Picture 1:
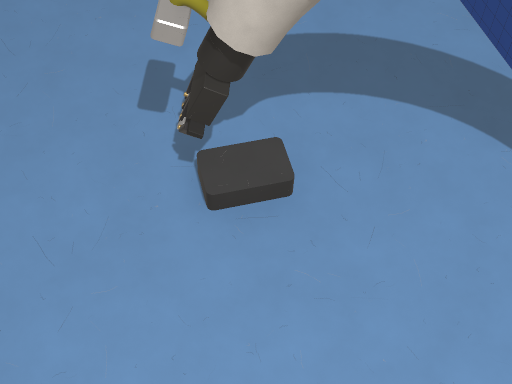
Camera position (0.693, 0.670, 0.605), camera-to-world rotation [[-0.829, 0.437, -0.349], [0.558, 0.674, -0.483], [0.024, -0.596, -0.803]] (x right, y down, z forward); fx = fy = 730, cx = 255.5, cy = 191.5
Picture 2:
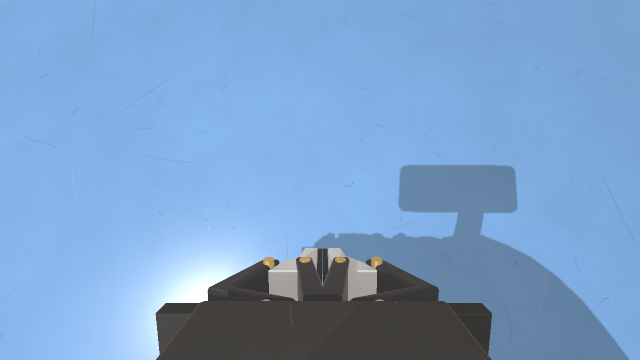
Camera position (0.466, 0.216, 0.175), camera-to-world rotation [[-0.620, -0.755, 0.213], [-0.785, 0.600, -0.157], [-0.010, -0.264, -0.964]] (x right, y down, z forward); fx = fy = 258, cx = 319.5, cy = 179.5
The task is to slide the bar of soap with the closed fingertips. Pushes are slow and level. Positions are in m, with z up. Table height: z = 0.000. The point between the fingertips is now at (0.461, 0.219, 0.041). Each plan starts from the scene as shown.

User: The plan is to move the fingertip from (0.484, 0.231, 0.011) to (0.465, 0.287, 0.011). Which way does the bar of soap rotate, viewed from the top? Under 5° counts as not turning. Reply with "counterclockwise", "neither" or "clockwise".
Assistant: counterclockwise

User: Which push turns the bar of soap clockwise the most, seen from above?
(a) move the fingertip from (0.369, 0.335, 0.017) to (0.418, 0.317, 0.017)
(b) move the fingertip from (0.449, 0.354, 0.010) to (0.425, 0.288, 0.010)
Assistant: (a)

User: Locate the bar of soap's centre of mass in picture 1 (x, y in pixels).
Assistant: (245, 173)

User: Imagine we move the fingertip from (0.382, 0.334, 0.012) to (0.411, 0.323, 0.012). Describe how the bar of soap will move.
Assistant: It slides, and turns clockwise by about 10° (seen from above).

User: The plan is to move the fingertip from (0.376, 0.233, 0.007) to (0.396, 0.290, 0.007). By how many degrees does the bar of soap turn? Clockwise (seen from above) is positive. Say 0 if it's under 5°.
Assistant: 43
